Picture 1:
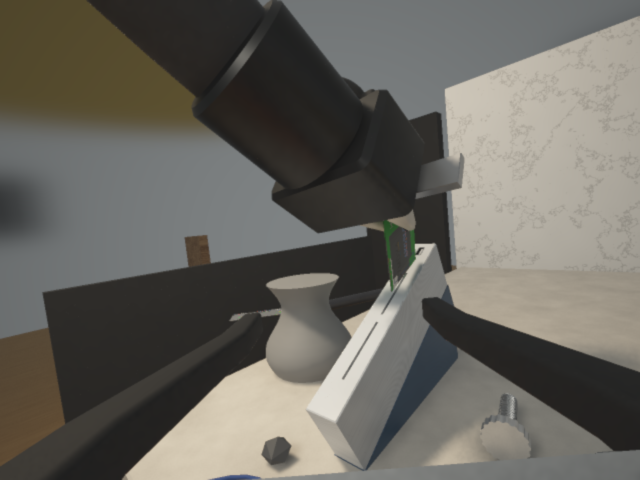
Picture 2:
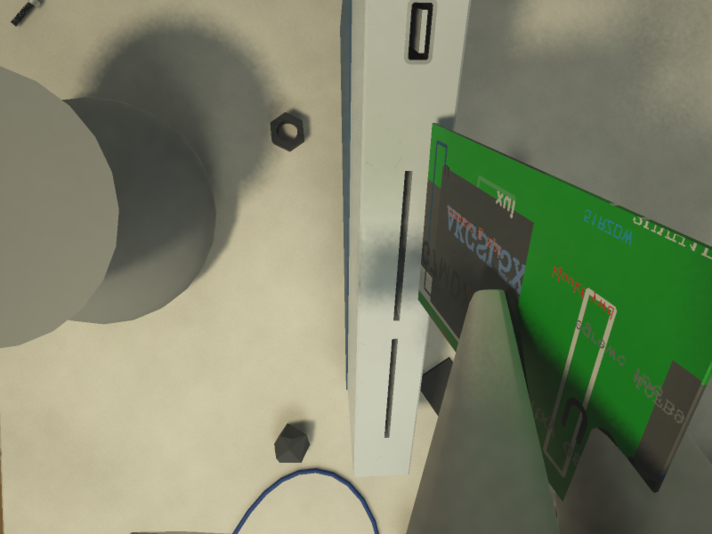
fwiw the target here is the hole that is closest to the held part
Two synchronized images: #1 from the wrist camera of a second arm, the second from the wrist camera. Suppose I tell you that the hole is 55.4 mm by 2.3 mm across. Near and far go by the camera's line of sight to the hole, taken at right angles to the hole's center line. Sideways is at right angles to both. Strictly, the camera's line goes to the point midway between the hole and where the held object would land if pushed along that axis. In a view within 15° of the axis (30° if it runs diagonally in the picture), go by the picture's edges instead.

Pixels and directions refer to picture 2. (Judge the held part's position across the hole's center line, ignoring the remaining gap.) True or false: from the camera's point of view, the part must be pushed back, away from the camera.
True
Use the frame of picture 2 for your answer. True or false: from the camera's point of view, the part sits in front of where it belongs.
True
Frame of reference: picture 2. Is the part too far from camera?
No
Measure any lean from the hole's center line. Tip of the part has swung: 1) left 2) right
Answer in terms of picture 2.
1
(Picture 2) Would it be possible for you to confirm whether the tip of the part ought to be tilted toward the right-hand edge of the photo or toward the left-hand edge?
It ought to be tilted toward the right-hand edge.
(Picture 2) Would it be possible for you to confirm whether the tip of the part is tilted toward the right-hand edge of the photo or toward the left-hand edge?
It is tilted toward the left-hand edge.
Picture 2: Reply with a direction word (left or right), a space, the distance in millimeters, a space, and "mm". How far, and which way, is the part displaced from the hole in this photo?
right 10 mm
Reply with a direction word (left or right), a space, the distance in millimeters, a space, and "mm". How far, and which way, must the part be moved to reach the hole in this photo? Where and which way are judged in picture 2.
left 10 mm
